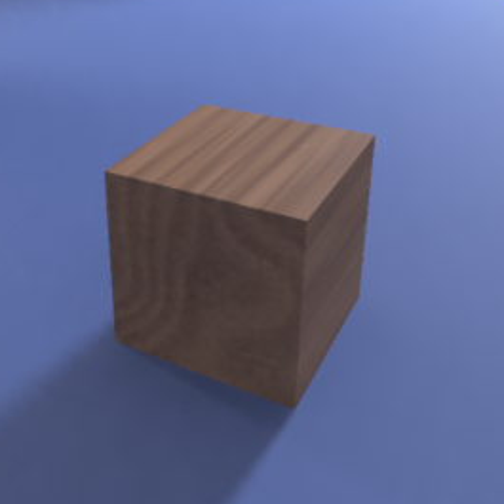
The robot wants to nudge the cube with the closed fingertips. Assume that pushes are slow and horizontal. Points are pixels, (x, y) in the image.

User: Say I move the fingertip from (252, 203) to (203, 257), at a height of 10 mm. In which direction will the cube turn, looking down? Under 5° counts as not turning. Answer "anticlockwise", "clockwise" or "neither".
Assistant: anticlockwise
